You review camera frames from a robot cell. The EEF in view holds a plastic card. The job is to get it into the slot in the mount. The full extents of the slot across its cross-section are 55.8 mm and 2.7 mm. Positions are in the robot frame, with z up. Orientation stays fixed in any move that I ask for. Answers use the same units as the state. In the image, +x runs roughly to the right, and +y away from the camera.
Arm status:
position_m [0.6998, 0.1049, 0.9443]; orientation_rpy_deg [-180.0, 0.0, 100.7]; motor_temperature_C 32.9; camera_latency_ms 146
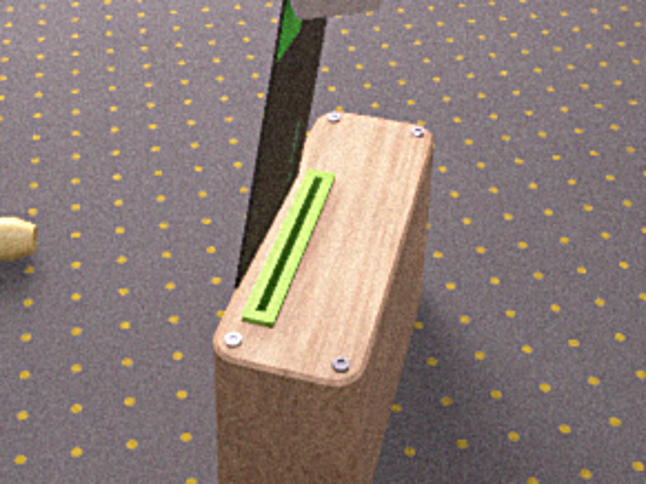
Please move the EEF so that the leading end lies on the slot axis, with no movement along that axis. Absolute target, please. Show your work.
Now at [0.6998, 0.1049, 0.9443]
Move by [0.0065, 0.0186, 0.0000]
x: 0.6998 + 0.0065 = 0.7063
y: 0.1049 + 0.0186 = 0.1235
z: 0.9443 + 0.0000 = 0.9443
Answer: [0.7063, 0.1235, 0.9443]
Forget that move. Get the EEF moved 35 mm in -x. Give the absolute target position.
[0.6648, 0.1049, 0.9443]
